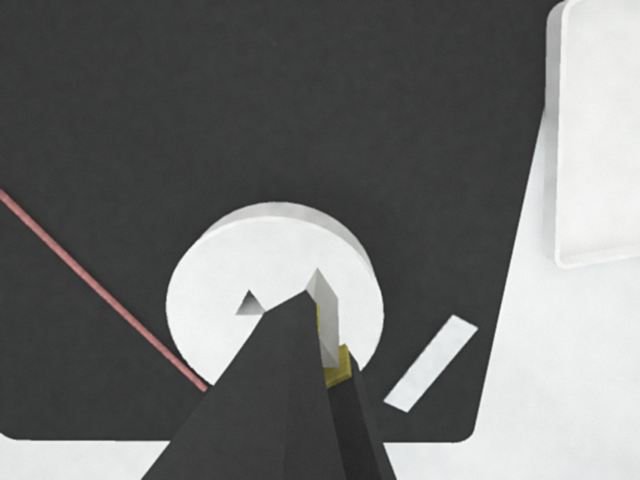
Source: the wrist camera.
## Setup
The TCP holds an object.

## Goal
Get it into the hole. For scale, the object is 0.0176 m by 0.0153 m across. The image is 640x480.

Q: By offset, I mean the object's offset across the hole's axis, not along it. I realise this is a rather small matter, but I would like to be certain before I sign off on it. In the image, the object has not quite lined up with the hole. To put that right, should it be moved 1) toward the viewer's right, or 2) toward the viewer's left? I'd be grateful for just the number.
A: 2
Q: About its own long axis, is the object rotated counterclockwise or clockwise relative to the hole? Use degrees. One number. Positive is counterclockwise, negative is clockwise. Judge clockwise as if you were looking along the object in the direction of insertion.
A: 0
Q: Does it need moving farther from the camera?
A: Yes.
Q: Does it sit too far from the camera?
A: No.
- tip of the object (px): [318, 288]
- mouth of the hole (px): [250, 306]
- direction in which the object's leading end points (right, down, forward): [0.04, -0.32, 0.95]
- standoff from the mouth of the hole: 26.6 mm
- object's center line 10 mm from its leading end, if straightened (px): [318, 299]
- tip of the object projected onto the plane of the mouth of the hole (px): [318, 263]
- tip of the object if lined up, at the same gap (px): [240, 336]
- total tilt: 3°
